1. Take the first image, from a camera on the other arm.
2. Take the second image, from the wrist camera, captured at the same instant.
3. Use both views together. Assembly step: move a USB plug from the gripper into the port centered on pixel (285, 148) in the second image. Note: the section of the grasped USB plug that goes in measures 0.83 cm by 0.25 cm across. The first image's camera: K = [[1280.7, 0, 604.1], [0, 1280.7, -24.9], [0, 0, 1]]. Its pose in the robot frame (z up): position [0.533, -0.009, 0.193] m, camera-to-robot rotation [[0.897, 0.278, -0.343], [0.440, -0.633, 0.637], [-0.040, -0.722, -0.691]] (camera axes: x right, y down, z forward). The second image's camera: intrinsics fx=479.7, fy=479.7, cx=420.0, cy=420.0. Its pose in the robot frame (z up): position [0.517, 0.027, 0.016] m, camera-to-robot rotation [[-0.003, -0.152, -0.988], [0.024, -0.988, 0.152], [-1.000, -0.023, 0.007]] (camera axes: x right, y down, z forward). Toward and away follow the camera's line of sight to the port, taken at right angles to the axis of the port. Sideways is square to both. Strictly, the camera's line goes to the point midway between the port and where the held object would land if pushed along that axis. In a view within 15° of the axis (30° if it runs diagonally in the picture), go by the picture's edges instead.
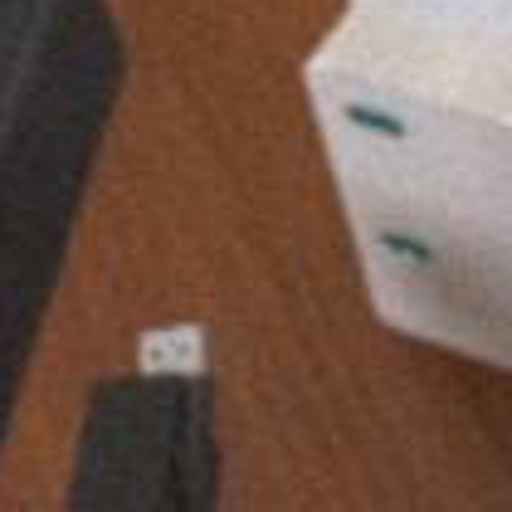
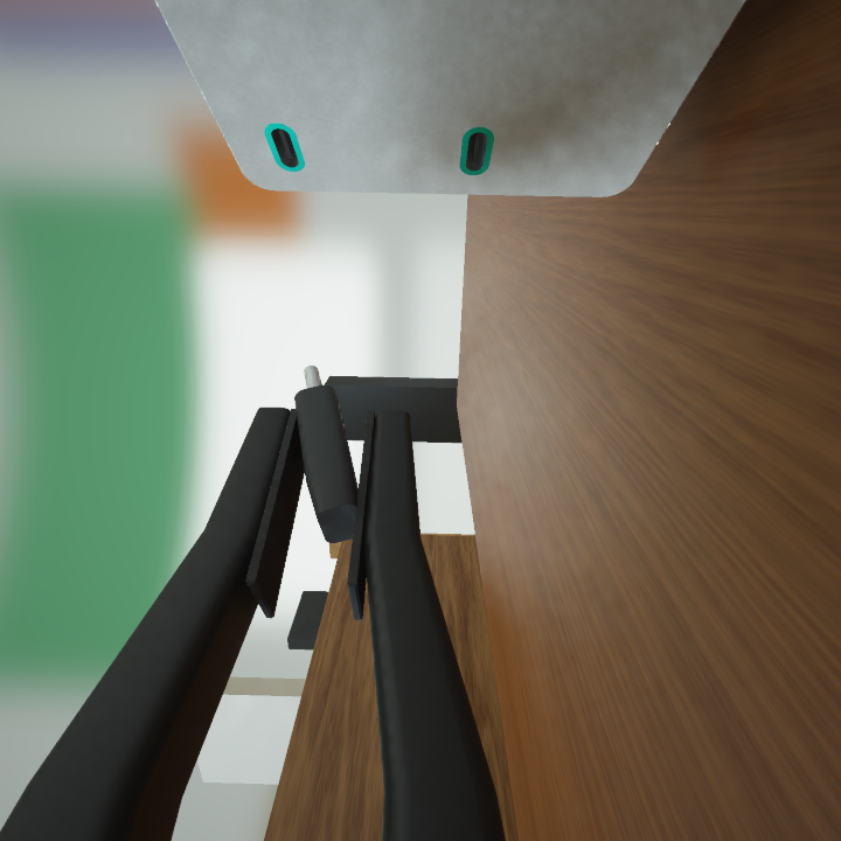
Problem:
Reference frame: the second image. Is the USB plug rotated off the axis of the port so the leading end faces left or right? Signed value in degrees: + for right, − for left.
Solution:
-8

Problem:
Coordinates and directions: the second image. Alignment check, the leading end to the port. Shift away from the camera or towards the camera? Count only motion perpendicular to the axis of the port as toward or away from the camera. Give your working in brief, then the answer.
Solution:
The second image: leading end at x=314, y=381, port at x=285, y=148
The first image: leading end at x=171, y=331, port at x=374, y=120
Let g be the gap along the axis, d the offset away from the second image's camera, and s the offset to the right in the second image
s ≈ 8.4 mm
In the second image it looks 35.8 mm out along the axis: 0.77 g + 0.64 d - 0.03 s = 35.8
In the first image it looks -6.5 mm across the axis (right is positive): -0.97 d + 0.24 s = -6.5
Solving: g = 39.5 mm, d = 8.8 mm
=> Towards

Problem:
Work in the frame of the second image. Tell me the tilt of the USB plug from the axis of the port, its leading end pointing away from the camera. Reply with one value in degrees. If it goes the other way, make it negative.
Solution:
34
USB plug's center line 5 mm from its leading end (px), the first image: x=171, y=367
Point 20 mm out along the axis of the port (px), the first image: x=305, y=221
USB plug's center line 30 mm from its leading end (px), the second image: x=340, y=520
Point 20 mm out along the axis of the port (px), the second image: x=275, y=250
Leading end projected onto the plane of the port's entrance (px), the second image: x=328, y=190
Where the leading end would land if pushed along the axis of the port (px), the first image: x=322, y=124
